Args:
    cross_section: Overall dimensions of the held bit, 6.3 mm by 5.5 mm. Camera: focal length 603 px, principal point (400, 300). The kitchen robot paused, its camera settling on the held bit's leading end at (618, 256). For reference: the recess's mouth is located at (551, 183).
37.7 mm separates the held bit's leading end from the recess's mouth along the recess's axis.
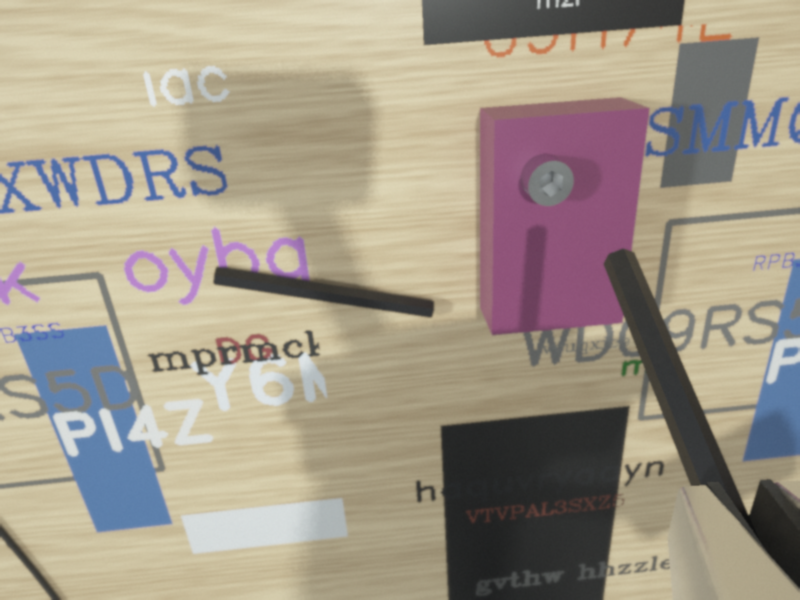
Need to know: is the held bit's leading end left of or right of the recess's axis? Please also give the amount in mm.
2.6 mm right
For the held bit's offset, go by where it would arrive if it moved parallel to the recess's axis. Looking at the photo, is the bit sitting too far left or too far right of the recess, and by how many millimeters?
Too far right, 2.6 mm
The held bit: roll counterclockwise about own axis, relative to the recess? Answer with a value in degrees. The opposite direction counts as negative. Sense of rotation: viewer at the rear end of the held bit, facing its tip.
-1
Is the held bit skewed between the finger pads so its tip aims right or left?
Left
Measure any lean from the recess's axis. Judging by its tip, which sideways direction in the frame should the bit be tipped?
Right
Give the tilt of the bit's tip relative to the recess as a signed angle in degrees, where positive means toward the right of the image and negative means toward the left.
-3°
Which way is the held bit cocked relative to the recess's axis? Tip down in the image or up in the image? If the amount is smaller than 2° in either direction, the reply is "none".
Up
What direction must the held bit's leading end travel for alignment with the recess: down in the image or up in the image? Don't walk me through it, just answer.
Up
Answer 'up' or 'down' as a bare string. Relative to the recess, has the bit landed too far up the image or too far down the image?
down
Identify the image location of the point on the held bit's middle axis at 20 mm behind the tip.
(653, 342)
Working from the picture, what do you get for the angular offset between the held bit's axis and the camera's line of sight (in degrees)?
58
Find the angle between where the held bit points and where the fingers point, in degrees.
30
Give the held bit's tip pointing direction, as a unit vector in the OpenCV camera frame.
[-0.13, -0.83, 0.55]
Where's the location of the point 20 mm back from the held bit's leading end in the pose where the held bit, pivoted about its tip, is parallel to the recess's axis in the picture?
(664, 301)
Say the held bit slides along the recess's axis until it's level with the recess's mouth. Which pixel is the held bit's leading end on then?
(559, 199)
